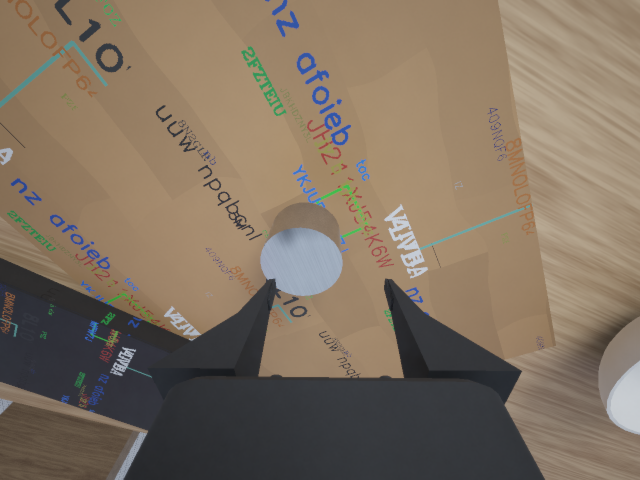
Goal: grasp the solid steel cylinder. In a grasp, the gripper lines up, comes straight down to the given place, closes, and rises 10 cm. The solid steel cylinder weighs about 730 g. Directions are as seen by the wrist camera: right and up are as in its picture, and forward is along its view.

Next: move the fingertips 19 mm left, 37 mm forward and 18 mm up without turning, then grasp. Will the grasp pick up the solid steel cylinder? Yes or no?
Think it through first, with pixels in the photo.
Open fingertips: [257, 250] and [345, 250]
Their height above the table: 25 mm
Way in: clear.
The fingers overlap it by 16 mm from their tips.
Width at the pads: 53 mm
Once gripped, the pads press on it head-on.
Weight: about 730 g
Center of mass: [303, 247], 1 mm horizontally from the middle of where it's gripped
The pads can hold that.
Answer: Yes
